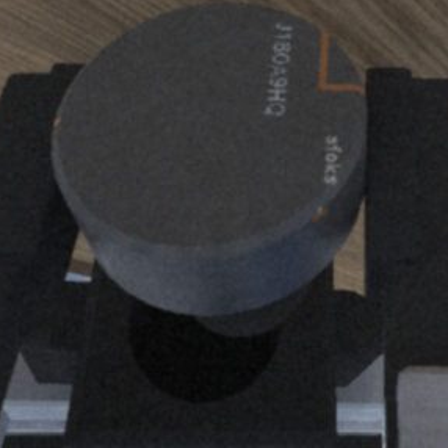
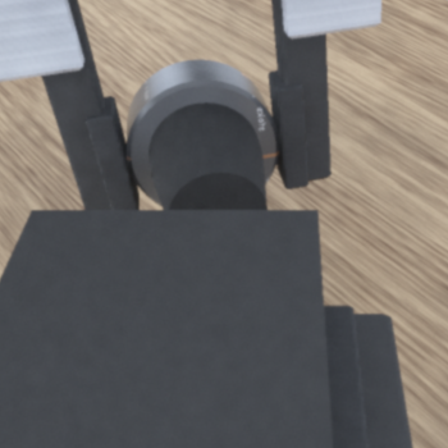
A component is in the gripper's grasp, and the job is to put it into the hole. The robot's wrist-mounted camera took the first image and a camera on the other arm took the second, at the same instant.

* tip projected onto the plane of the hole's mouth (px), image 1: (233, 306)
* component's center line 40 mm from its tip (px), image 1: (214, 122)
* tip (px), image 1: (245, 269)

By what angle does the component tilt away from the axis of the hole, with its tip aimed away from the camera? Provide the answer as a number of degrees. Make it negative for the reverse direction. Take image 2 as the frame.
-10
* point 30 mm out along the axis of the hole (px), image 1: (220, 262)

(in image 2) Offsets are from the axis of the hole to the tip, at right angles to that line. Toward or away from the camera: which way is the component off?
Away from the camera
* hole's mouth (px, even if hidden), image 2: (182, 284)
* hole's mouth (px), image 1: (207, 317)
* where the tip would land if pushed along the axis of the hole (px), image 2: (209, 291)

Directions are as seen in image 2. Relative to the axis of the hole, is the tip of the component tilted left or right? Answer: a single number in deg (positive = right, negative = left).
+10

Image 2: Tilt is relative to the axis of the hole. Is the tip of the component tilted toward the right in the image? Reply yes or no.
yes
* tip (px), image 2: (218, 216)
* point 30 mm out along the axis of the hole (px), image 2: (199, 181)

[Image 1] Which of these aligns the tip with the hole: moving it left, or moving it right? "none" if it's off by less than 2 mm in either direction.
left

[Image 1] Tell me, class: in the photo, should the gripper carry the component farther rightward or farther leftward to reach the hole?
It should carry it farther leftward.

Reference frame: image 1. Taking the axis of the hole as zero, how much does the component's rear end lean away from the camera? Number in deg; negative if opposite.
+5

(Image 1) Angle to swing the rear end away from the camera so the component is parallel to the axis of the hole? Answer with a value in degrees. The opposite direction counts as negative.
-5
